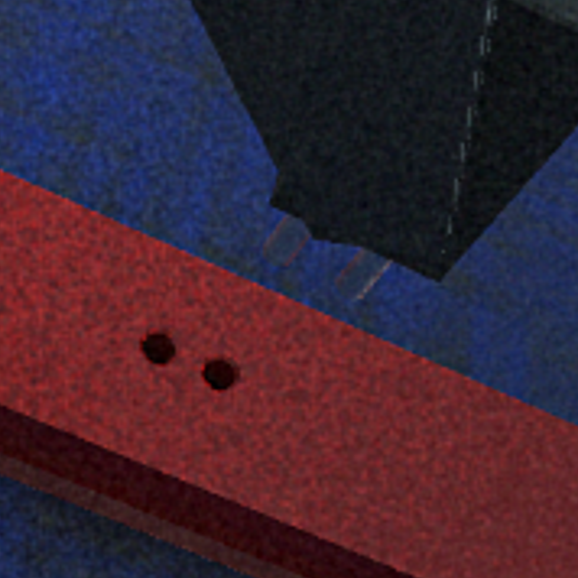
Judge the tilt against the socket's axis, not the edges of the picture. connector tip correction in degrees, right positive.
2

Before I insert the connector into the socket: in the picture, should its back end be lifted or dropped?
Dropped

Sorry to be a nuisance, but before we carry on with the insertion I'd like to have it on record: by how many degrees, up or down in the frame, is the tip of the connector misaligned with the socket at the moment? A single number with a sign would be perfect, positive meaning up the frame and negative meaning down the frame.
-8°

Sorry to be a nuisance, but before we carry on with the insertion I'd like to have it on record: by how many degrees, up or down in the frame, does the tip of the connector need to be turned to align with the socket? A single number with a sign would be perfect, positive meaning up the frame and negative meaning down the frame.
+8°

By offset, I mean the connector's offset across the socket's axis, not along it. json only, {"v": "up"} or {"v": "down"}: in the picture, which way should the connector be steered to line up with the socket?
{"v": "up"}

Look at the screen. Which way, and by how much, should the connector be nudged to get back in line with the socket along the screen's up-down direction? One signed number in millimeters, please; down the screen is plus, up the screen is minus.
-6.0 mm

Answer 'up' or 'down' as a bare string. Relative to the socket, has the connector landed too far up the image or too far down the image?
down

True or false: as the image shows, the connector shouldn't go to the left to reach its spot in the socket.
True

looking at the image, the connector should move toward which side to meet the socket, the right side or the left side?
the right side
